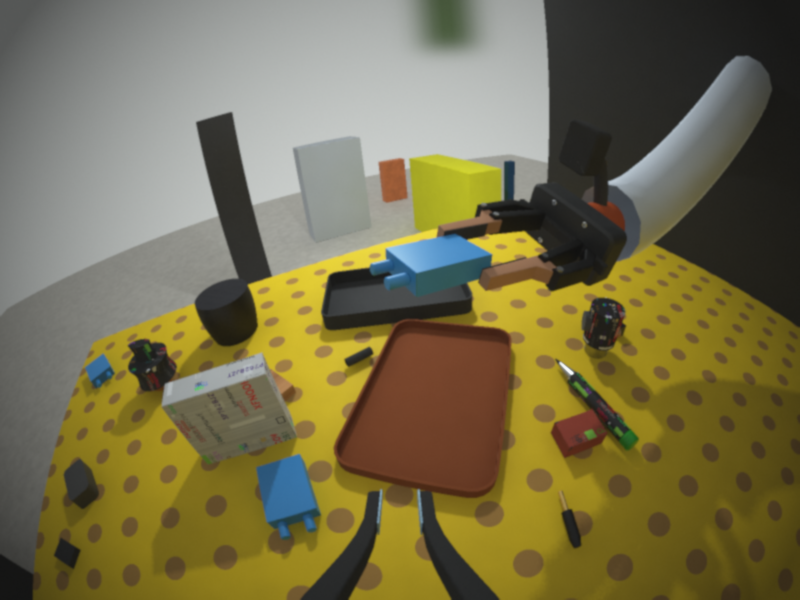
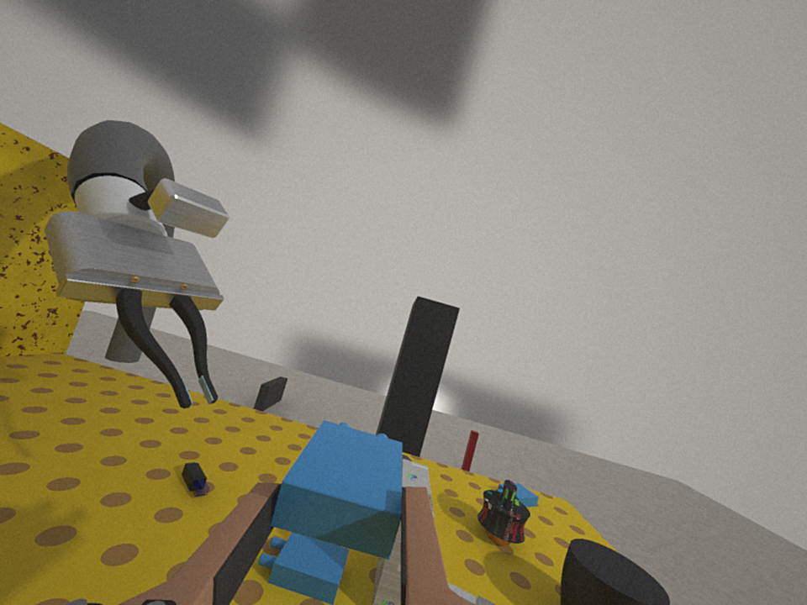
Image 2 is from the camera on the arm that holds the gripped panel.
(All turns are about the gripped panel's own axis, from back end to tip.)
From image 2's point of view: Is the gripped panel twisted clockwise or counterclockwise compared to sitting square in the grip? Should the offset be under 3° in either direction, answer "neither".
clockwise
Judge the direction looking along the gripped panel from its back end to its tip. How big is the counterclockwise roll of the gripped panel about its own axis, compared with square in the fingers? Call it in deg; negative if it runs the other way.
-14
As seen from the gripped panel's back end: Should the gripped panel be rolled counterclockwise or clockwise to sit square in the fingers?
counterclockwise
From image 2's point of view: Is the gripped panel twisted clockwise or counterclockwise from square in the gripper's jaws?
clockwise
